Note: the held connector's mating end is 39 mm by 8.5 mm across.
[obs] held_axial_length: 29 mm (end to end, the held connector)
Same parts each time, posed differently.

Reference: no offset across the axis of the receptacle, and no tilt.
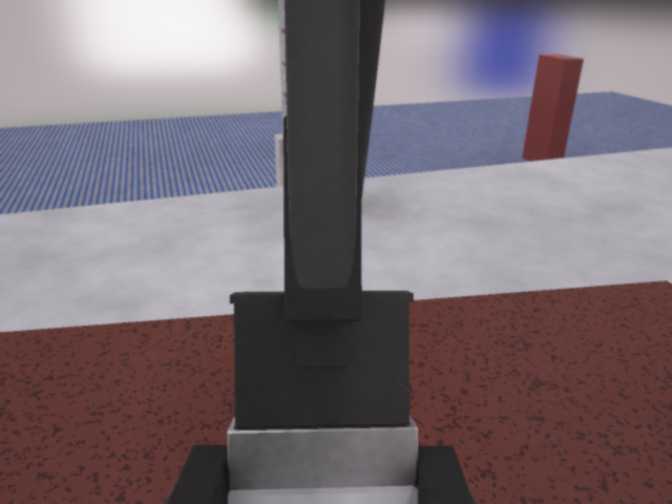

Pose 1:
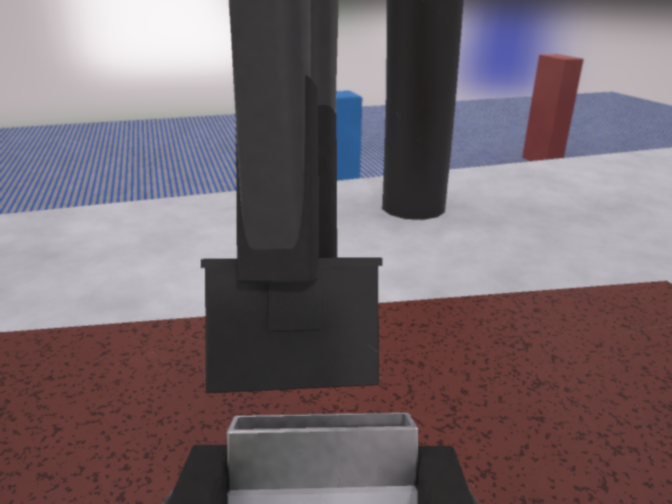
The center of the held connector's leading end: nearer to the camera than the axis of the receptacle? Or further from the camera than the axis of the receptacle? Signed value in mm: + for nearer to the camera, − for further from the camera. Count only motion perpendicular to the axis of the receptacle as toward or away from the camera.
-1.7
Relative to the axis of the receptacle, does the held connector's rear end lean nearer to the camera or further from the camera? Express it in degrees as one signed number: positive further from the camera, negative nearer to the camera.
0
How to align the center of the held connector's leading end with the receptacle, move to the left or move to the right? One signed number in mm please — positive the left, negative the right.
-6.7
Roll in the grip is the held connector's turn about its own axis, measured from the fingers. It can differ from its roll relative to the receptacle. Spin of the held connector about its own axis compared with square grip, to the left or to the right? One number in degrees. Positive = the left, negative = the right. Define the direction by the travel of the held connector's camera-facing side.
-19
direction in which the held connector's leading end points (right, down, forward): [0.01, 1.00, 0.01]

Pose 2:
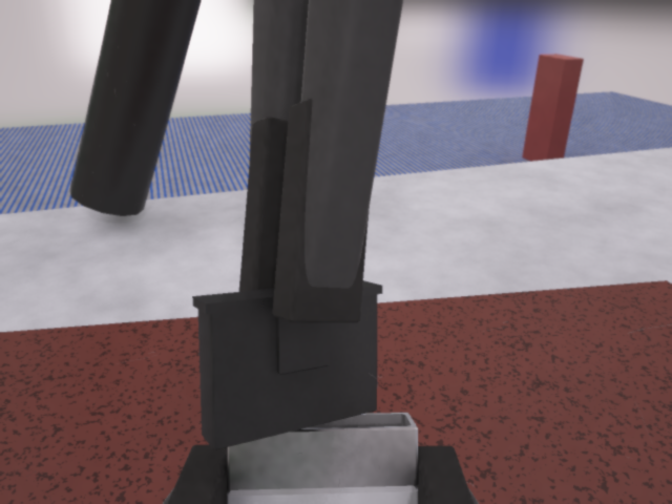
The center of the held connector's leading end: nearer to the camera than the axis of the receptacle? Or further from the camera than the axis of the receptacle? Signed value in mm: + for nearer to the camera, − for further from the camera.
+4.6
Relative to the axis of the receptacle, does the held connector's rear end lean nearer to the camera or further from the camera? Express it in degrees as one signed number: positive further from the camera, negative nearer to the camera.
-6
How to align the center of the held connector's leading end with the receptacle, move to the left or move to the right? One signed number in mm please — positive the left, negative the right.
-6.4
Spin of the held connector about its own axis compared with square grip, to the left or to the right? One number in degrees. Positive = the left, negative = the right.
0
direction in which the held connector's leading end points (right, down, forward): [0.00, 0.99, 0.11]

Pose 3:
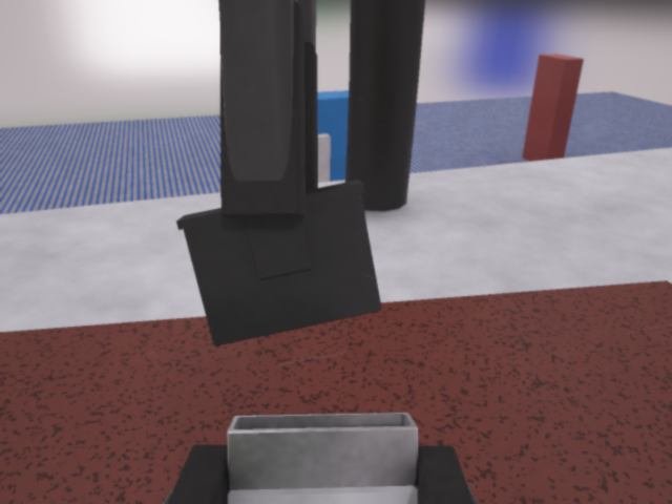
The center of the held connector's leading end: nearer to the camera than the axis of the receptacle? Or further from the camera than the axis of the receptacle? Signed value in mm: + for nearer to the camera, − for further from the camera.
-2.7
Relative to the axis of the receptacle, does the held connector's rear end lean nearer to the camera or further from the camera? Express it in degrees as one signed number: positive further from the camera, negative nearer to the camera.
-12
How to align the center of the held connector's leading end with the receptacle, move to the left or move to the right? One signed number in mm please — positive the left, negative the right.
-5.5
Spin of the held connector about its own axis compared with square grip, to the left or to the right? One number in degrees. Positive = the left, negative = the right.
-8
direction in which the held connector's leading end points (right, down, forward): [0.19, 0.96, 0.22]

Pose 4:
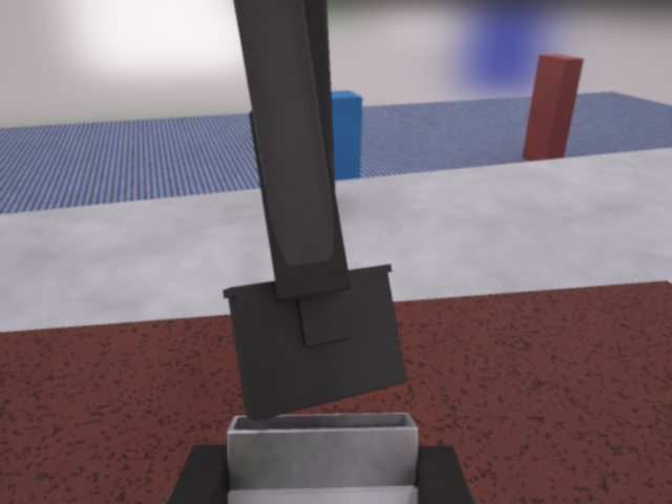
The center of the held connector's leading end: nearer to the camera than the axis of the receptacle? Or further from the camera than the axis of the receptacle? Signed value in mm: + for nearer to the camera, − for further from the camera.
-4.2
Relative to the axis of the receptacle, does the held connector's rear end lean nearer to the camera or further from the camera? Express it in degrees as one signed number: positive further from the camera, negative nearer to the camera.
+5
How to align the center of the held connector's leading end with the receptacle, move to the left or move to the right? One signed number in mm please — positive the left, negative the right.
+1.6
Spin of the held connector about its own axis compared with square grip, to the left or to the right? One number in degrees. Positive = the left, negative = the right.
-20
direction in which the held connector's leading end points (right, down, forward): [0.16, 0.98, -0.08]

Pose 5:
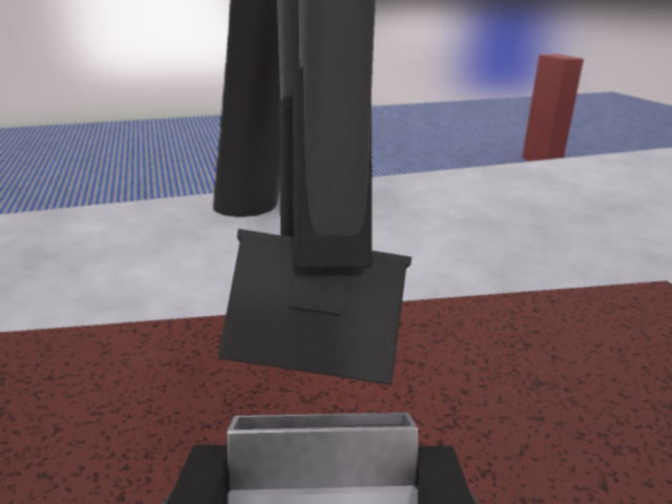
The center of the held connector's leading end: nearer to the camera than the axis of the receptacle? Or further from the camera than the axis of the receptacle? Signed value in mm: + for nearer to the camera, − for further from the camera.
+0.5
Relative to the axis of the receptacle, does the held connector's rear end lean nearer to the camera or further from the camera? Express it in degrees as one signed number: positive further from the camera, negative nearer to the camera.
+11
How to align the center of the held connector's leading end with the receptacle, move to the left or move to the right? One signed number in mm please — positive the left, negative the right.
-3.9
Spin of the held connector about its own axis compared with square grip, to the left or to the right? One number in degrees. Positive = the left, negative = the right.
+11
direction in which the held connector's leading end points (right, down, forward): [-0.15, 0.97, -0.19]

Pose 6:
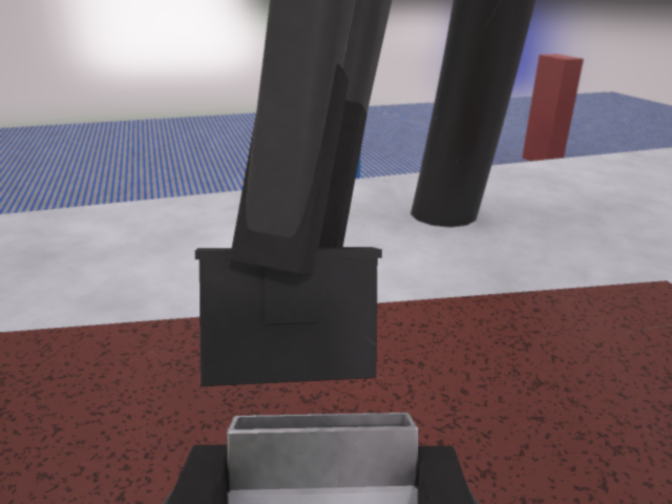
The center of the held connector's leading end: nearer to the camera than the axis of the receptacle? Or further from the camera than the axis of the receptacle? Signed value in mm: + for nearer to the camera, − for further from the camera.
0.0
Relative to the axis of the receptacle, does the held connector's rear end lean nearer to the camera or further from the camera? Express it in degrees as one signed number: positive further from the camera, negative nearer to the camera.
-4
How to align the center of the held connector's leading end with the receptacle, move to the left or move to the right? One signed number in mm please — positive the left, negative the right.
-7.5
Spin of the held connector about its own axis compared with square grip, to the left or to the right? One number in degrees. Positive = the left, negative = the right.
-23
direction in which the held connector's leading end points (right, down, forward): [-0.01, 1.00, 0.07]

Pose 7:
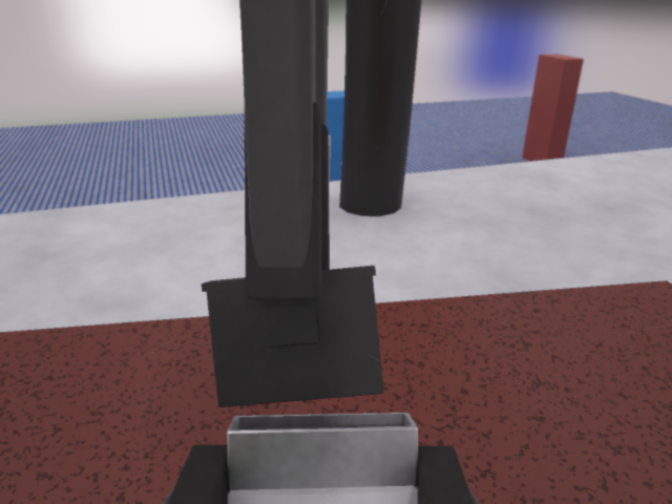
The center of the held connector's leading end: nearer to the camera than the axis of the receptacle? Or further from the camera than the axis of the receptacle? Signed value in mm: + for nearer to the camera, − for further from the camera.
-6.1
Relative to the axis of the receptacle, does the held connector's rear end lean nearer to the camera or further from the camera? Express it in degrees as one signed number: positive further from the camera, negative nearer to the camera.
-1
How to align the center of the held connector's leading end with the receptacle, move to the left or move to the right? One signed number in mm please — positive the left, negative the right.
-4.7
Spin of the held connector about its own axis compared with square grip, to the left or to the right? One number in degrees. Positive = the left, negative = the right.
-2
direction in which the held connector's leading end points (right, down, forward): [0.10, 1.00, 0.02]
